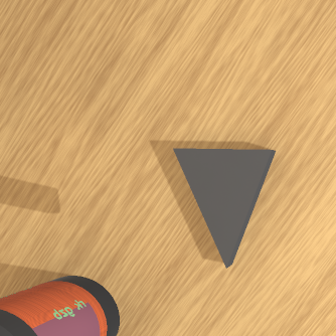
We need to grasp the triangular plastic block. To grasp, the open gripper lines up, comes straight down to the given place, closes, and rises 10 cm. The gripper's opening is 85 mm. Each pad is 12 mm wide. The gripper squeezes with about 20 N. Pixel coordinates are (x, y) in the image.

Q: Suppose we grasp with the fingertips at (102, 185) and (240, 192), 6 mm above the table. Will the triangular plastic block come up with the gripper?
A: No
